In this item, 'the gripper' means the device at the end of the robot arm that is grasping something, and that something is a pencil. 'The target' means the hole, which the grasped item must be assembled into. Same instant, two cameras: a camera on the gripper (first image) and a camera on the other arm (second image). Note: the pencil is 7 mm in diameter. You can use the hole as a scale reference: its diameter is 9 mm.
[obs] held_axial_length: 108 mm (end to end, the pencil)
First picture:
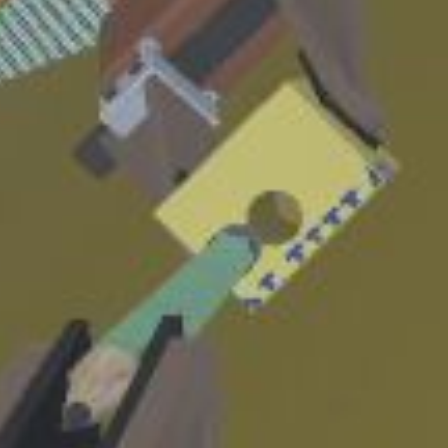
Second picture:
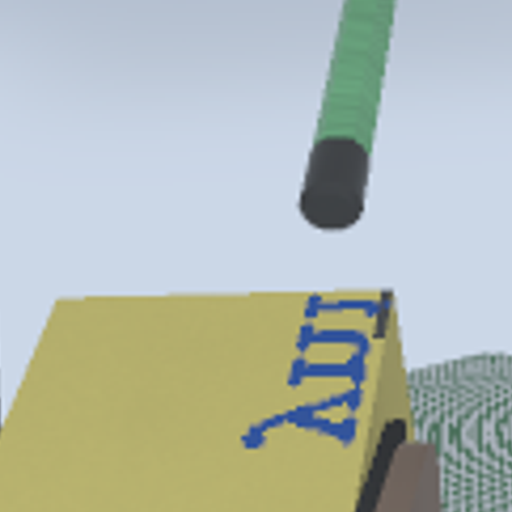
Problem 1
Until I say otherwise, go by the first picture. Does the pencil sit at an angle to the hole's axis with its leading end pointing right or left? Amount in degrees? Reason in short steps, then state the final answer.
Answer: Leading end at (238, 246)
50 mm back along its center line: (184, 302)
If it were straight, that would be at (159, 304)
The difference has a component of 25.3 px right
At about 9.14 px/mm, that's 25.3 / 9.14 = 2.8 mm
Its back end leans asin(2.8 / 50) = 3° that way, so its leading end points left
So: left, 3 deg
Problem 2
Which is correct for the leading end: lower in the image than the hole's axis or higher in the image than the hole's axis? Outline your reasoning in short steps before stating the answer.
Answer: Leading end at (238, 246), hole at (274, 218)
Gap along the axis ≈ 28.9 mm
Pushed straight in, it lands at (270, 223)
Its miss has a component of 5.4 px down in the image
Scale that way ≈ 6.19 px/mm
Offset = 5.4 / 6.19 = 0.9 mm
So: lower
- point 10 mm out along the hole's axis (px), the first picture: (264, 225)
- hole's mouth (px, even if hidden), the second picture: (273, 400)
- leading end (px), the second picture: (330, 212)
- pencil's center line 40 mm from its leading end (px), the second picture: (364, 29)
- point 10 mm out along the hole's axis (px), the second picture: (290, 329)
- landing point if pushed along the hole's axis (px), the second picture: (285, 401)
